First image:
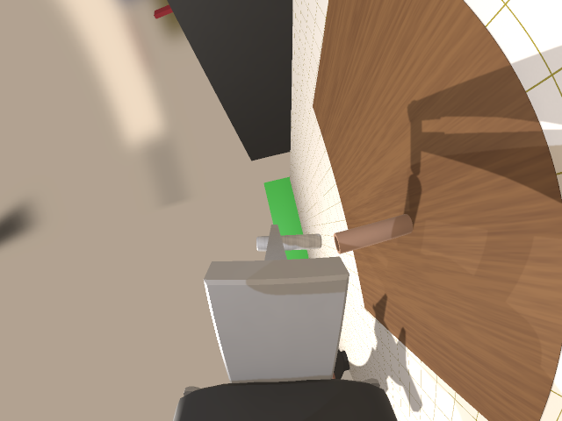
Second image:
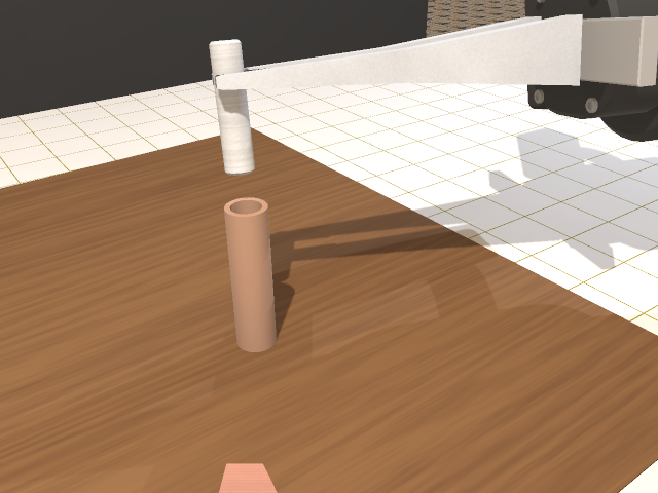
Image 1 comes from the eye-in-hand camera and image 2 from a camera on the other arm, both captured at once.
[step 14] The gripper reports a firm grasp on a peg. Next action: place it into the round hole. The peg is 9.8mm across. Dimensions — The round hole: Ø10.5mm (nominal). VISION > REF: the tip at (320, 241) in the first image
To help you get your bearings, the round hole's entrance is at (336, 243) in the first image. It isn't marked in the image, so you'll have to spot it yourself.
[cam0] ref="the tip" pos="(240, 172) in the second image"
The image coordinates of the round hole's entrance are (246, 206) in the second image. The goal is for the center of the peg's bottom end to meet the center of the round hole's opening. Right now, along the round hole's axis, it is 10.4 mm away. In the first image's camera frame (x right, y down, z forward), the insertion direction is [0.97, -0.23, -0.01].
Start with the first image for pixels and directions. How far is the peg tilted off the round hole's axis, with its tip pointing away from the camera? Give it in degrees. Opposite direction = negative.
4
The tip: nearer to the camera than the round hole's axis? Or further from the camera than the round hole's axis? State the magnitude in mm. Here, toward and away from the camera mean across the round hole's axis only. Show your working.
The first image: tip at (320, 241), round hole at (336, 243)
The second image: tip at (240, 172), round hole at (246, 206)
Let g be the gap along the axis, d the offset away from the first image's camera, and s the offset downward in the first image
s ≈ -4.3 mm
In the first image it looks 9.9 mm out along the axis: 0.98 g + 0.18 d = 9.9
In the second image it looks -0.9 mm across the axis (right is positive): -0.85 d + 0.53 s = -0.9
Solving: g = 10.4 mm, d = -1.6 mm
Final answer: 1.6 mm nearer
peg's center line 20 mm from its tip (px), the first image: (290, 242)
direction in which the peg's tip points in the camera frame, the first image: [1.00, -0.04, 0.03]
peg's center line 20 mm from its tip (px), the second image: (233, 110)
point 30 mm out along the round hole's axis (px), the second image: (238, 118)
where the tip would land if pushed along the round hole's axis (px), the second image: (242, 201)
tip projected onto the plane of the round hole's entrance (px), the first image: (335, 237)
